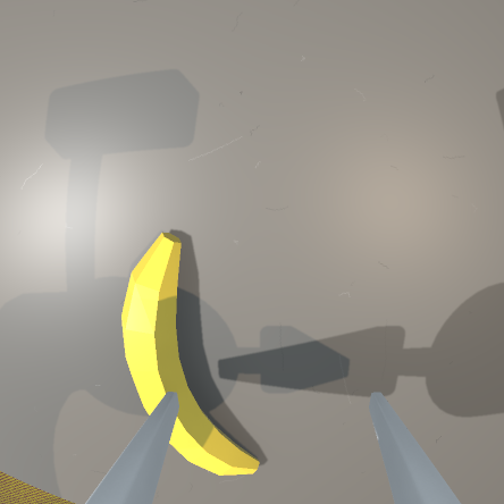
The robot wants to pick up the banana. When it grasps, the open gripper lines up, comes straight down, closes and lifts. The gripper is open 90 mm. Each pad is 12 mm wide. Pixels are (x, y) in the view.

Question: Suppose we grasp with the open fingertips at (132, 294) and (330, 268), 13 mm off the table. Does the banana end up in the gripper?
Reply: No
